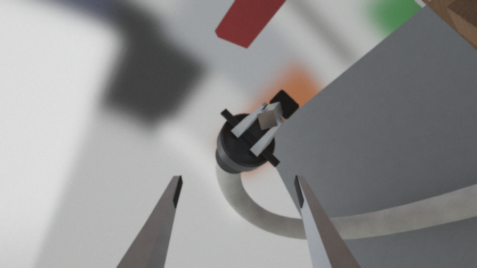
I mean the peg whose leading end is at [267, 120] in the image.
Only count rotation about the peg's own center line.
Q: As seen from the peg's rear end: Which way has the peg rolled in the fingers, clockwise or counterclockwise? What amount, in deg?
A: counterclockwise, 30.9°

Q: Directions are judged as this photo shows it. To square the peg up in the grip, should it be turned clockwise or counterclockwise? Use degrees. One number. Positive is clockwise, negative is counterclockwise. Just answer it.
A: -30.9
